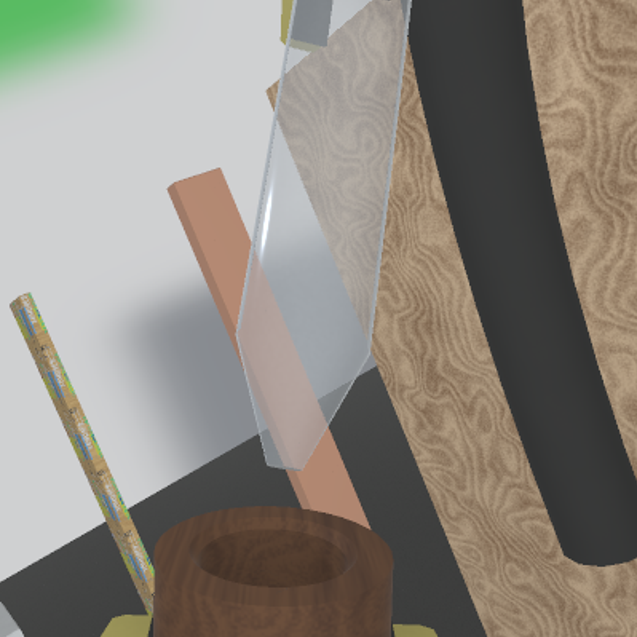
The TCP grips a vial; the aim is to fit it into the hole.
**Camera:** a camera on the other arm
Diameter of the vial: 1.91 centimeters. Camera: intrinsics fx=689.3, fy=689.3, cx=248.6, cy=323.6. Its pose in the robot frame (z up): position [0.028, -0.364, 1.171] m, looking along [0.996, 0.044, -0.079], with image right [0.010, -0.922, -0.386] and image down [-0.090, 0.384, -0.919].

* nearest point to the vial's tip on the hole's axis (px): (274, 460)
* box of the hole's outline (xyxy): [198, 520, 347, 582]

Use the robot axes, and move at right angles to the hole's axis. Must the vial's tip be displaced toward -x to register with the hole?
no
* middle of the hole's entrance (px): (272, 547)
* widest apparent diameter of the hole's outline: 149 px
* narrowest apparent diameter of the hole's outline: 61 px

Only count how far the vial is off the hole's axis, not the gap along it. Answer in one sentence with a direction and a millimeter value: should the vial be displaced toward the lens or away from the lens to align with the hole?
It should be displaced 3.2 mm away from the lens.

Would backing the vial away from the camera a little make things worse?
No
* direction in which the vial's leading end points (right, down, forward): [-0.16, 0.95, -0.27]

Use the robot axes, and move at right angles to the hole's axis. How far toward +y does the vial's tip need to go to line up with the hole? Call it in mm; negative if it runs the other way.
1.1

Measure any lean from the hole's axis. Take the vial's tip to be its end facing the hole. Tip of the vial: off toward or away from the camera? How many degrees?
Toward, 21°

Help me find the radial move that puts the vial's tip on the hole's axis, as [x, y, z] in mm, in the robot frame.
[3.2, 1.1, 0.5]
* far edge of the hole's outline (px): (273, 520)
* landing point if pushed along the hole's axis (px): (282, 557)

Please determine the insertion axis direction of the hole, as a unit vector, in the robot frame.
[0.00, 0.40, -0.92]
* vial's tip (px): (284, 467)

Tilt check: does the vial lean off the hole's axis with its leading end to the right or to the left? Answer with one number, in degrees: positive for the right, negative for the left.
-7

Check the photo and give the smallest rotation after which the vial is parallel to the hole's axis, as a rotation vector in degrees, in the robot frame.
[-8, -19, -8]
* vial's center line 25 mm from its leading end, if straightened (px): (287, 282)
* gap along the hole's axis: 12.6 mm
